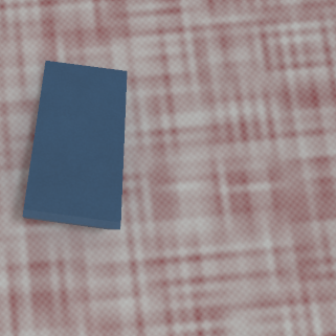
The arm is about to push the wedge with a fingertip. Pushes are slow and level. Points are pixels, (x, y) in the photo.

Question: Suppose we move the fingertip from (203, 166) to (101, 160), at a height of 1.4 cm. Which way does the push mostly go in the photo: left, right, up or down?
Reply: left

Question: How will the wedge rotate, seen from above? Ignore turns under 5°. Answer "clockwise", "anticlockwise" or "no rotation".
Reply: no rotation
